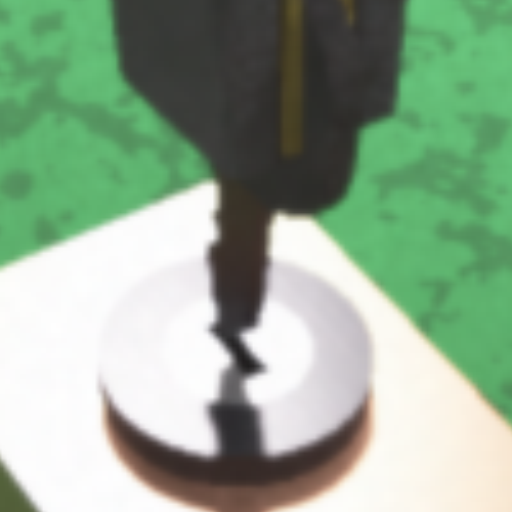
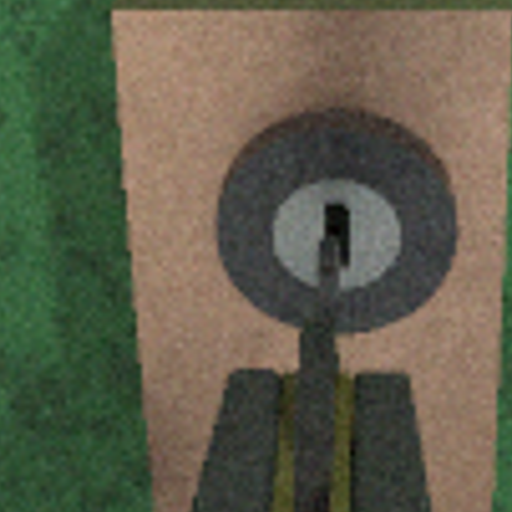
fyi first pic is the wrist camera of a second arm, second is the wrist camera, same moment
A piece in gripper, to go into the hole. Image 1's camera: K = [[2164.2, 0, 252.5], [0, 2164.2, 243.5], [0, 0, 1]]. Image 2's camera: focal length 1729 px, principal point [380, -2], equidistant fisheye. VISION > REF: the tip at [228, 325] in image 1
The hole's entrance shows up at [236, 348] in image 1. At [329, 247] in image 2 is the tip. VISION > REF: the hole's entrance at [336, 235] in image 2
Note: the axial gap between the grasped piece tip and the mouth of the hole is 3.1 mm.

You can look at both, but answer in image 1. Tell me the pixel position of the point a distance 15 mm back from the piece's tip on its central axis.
[239, 213]
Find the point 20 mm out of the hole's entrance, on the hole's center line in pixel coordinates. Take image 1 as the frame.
[243, 190]
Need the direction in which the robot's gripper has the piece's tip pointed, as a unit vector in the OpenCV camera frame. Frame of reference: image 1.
[-0.07, 0.67, 0.74]
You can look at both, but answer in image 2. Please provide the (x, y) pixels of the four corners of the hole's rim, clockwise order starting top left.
[323, 202], [348, 202], [349, 268], [324, 268]
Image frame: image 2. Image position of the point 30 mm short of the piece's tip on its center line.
[320, 445]
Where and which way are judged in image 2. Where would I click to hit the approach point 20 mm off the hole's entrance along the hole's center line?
[332, 347]
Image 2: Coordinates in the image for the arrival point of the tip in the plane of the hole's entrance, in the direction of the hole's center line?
[329, 231]
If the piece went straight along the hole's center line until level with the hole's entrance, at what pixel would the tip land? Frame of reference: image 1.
[227, 348]
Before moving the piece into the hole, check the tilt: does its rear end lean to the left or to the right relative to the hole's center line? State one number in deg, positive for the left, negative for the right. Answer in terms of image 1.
-2
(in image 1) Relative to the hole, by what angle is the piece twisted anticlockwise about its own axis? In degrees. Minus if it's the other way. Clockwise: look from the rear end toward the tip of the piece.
0
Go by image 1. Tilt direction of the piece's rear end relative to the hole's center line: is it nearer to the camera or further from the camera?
Nearer
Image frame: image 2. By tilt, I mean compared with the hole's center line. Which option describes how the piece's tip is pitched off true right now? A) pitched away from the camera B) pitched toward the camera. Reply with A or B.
B
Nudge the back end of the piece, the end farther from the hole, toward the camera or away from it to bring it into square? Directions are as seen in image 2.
Toward the camera
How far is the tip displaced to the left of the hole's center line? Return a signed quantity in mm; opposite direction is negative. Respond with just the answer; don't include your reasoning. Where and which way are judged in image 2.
0.7
